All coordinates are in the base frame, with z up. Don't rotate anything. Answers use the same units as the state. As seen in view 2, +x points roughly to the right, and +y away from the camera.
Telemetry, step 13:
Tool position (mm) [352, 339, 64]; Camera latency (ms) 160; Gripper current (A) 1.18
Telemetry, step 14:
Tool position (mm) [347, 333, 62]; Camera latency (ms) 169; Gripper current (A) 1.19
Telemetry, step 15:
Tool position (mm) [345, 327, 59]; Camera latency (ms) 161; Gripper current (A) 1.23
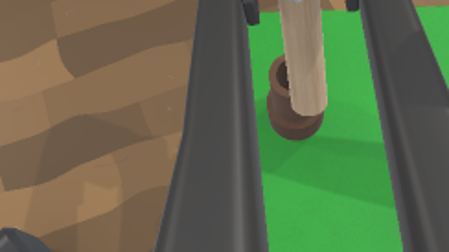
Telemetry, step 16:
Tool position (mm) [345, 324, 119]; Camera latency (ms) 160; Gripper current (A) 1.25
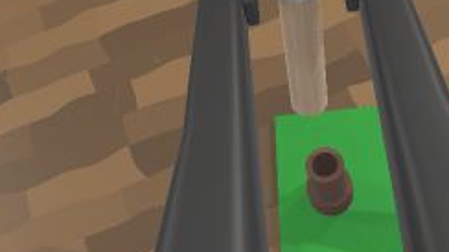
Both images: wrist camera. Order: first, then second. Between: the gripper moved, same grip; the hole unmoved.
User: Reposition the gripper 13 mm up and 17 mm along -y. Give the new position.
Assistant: [345, 307, 132]
